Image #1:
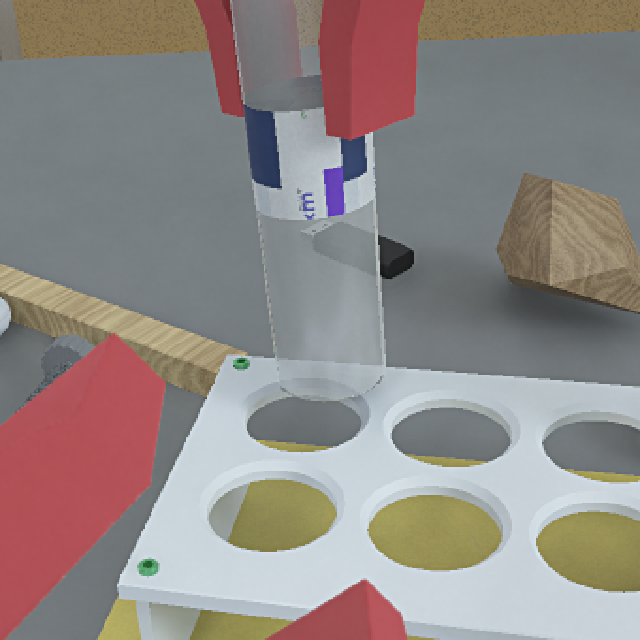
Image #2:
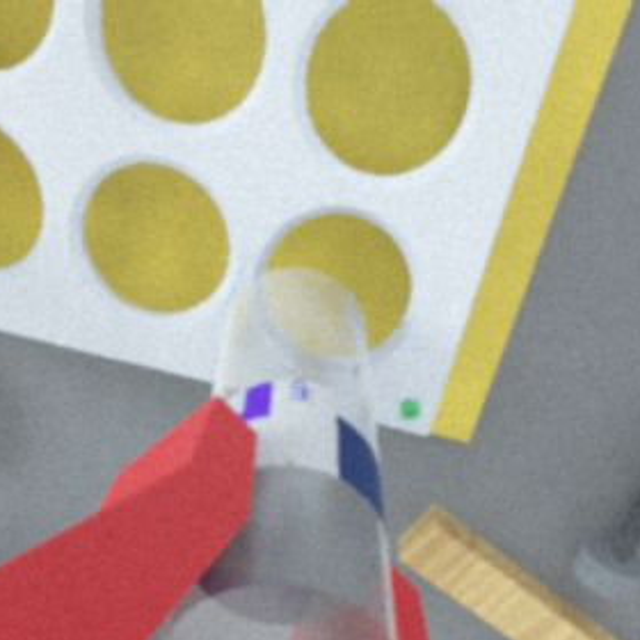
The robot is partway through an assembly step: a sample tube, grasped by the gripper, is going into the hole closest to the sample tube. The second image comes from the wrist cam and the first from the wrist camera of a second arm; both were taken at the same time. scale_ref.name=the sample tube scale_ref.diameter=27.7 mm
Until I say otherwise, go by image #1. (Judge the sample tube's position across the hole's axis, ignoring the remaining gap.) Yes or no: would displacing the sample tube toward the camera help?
Yes
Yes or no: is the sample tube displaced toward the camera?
No
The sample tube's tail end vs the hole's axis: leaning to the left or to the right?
left
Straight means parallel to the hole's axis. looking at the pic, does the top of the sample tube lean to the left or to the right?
left
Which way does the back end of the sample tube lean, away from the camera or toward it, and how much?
Away from the camera, 4 degrees.
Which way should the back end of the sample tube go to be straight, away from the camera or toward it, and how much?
Toward the camera, 4 degrees.
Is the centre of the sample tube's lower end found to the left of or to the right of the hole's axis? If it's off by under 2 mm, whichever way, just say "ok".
right
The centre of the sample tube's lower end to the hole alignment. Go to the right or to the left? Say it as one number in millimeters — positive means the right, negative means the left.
-7.4
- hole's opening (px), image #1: [303, 413]
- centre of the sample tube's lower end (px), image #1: [332, 377]
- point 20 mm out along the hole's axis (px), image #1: [301, 344]
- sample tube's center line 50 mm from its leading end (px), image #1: [313, 181]
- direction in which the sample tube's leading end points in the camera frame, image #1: [0.12, 0.80, 0.59]
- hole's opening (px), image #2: [336, 293]
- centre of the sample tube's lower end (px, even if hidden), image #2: [296, 334]
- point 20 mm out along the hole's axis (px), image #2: [330, 327]
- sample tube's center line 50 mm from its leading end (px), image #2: [289, 472]
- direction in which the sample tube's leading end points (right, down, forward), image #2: [0.00, -0.62, 0.79]
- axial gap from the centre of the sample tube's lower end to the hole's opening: 6.4 mm
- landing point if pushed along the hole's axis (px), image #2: [299, 323]
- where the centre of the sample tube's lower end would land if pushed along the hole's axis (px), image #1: [332, 398]
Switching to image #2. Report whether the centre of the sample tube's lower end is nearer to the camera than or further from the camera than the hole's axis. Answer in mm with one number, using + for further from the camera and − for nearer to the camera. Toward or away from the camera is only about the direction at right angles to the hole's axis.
+7.9
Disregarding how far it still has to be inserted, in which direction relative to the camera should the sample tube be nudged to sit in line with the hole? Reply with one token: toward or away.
toward
